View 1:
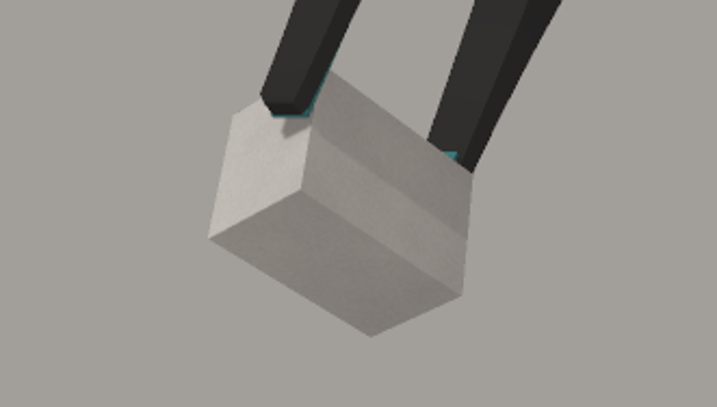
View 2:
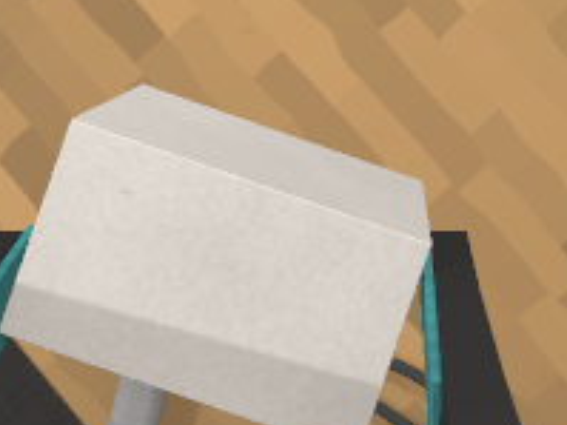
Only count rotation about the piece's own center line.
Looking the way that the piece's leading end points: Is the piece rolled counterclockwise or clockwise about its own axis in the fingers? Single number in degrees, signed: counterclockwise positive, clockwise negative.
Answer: -19
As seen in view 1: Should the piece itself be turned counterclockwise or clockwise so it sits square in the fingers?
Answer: Clockwise
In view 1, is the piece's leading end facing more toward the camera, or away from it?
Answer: Toward
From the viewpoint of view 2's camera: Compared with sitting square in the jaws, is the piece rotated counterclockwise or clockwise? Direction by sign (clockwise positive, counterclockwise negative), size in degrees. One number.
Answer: +19
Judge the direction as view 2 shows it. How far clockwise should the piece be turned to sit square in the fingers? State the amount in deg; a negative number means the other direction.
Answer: -19
